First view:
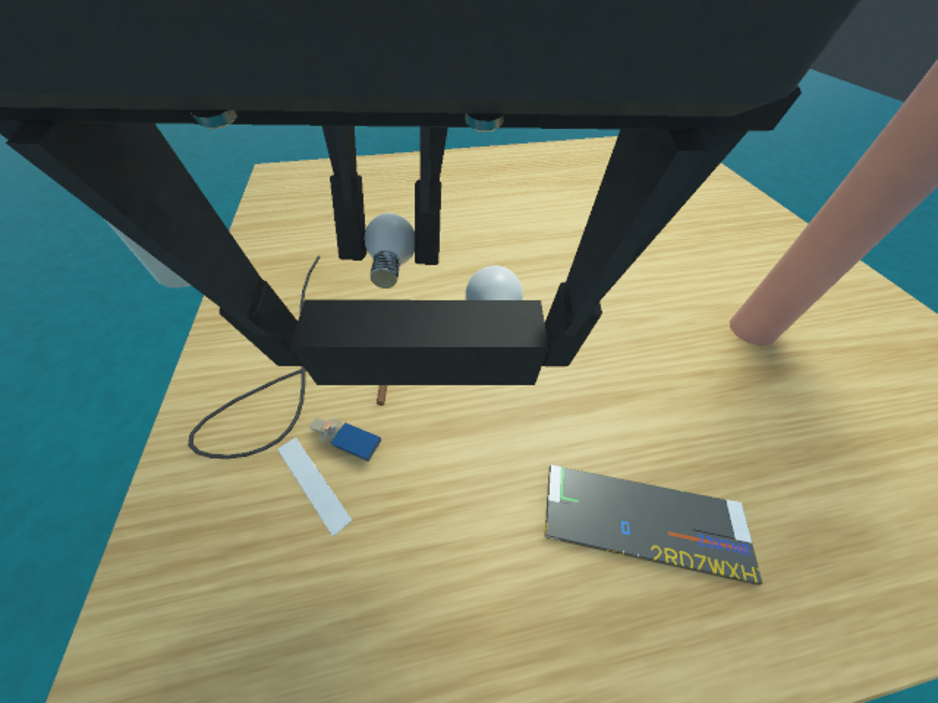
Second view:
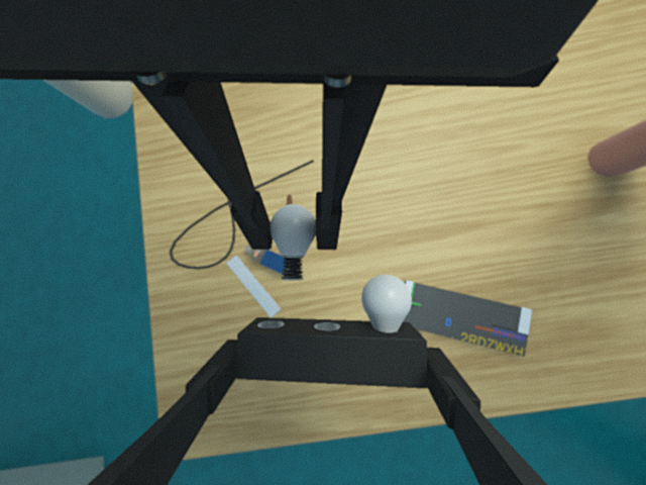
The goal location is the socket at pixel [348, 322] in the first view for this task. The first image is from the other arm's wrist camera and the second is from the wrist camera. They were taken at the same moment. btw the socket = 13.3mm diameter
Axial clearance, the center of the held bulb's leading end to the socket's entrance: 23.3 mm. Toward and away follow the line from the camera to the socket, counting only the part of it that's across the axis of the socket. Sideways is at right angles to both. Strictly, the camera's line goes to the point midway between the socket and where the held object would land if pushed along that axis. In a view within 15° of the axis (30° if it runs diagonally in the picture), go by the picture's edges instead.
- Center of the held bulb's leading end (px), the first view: x=383, y=279
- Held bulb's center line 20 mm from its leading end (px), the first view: x=389, y=249
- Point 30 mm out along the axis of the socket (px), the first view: x=361, y=268
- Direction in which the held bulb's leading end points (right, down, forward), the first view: [0.01, 0.81, -0.58]
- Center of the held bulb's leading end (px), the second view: x=292, y=279
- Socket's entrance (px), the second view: x=271, y=324
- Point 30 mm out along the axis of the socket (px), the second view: x=272, y=265
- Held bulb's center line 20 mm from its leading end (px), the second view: x=293, y=240
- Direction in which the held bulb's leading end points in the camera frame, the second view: [-0.02, 1.00, -0.06]
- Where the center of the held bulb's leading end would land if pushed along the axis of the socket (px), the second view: x=291, y=325
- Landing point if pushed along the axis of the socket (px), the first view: x=376, y=321
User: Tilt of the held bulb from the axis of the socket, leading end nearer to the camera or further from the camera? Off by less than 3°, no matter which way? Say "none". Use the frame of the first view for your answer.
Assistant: none
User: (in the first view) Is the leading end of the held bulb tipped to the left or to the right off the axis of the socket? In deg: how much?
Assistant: 0.7° left
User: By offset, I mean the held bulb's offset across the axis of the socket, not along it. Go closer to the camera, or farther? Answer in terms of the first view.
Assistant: Farther.
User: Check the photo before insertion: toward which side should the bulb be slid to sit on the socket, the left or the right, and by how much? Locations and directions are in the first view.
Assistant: The left, 10.0 mm
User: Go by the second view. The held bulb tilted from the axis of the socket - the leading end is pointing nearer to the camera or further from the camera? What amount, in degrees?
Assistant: 1.9° nearer
